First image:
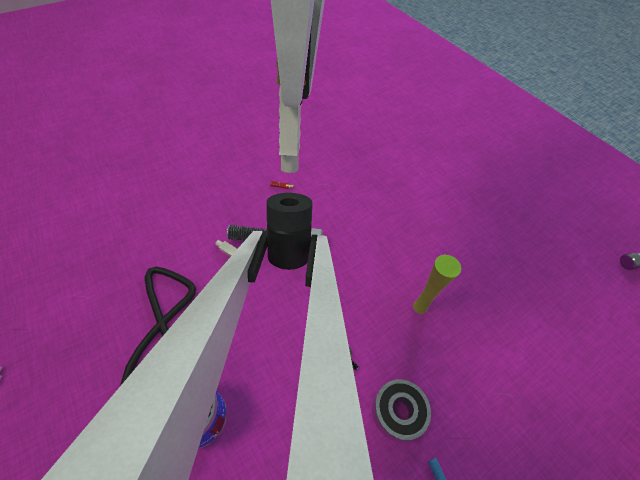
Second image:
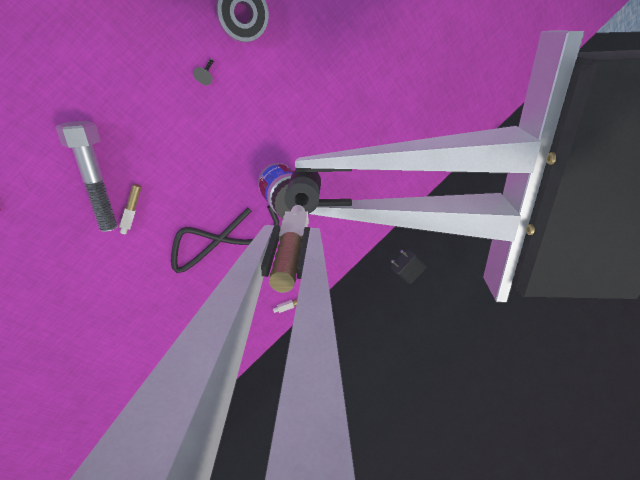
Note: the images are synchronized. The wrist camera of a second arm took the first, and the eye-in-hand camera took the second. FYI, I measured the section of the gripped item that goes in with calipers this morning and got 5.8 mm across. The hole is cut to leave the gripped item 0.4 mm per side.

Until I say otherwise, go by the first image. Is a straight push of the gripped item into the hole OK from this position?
Yes. It's lined up and straight, so push it straight in.
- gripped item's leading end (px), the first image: [289, 169]
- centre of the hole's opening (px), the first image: [289, 201]
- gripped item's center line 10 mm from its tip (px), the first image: [290, 139]
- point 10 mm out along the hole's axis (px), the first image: [289, 174]
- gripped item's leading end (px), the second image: [298, 210]
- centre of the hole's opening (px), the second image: [301, 199]
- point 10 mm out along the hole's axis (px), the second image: [299, 208]
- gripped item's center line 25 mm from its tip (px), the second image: [291, 239]
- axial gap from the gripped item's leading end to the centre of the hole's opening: 11.5 mm
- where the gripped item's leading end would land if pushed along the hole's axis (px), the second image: [300, 199]
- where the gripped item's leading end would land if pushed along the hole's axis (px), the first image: [289, 201]
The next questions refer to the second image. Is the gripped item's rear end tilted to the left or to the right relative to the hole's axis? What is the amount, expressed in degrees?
0.0°
